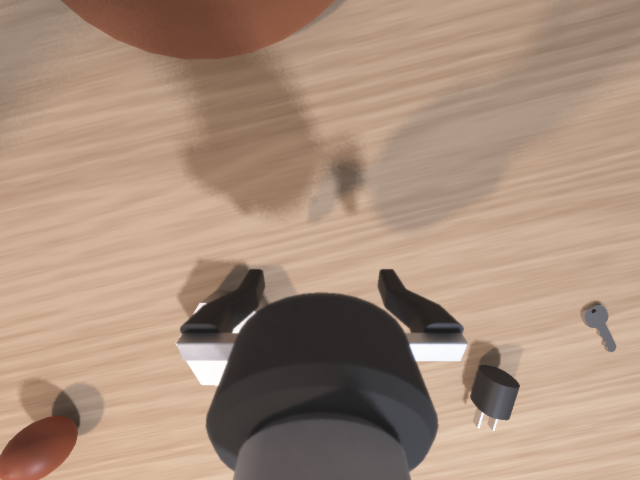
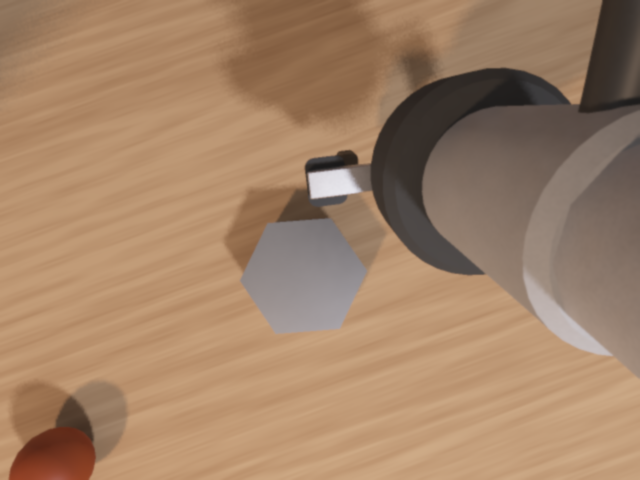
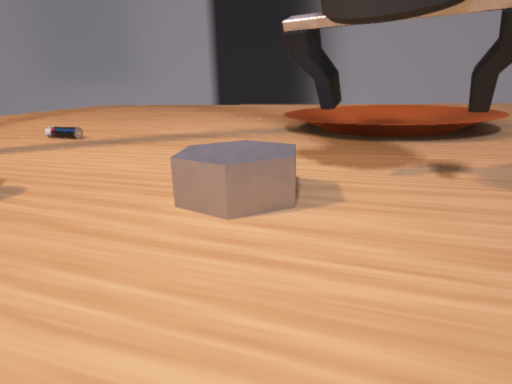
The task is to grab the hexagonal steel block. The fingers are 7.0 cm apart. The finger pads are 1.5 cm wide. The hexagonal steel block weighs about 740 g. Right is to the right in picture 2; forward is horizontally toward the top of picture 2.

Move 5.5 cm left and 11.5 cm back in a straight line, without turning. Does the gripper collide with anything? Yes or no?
No
